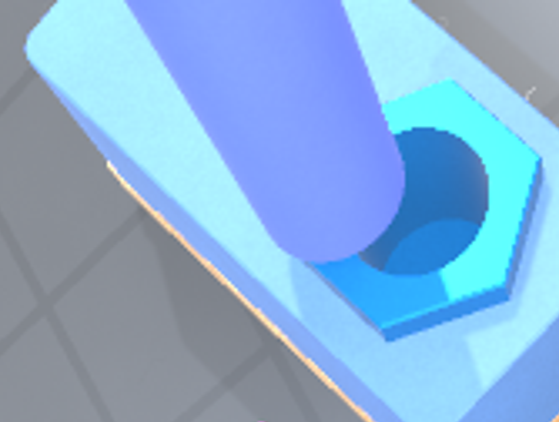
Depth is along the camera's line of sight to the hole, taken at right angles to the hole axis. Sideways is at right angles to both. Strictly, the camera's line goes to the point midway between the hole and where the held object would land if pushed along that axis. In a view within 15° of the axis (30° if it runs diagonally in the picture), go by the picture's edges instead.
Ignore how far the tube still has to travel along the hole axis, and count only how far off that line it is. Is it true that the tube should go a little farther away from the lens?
No
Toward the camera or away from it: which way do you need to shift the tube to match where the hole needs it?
Toward
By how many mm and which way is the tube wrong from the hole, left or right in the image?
9.2 mm left
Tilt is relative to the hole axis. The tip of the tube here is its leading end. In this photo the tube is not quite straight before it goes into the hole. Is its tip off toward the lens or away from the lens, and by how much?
Toward the lens, 4°
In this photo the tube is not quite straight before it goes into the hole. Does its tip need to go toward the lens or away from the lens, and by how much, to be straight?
Away from the lens, 4°
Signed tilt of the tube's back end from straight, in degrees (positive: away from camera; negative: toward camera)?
+4°
